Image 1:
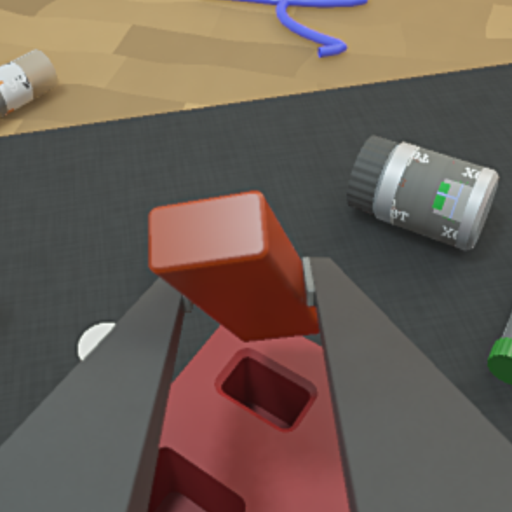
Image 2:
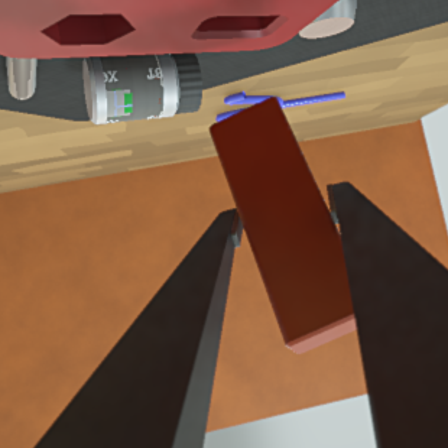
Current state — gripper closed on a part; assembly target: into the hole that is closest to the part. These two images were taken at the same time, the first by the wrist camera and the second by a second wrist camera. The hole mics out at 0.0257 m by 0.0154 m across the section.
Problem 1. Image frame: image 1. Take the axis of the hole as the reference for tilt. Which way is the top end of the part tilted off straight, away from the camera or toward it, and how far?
Toward the camera, 23.5 degrees

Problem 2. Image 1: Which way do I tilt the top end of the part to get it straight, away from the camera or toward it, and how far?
Away from the camera, 23.5 degrees

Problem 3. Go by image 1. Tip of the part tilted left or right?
Right

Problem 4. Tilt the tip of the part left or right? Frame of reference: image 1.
Left

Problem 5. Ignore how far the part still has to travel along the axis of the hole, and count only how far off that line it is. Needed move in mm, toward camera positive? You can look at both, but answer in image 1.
6.4 mm

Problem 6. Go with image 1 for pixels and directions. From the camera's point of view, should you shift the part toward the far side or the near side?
The near side

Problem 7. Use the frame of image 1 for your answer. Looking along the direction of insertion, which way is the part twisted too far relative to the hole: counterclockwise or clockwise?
counterclockwise

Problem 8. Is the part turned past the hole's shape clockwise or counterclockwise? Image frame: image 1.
counterclockwise

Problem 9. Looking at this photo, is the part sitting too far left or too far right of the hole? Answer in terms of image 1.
It's sitting too far right.

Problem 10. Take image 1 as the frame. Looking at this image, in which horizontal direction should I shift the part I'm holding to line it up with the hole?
To the left.
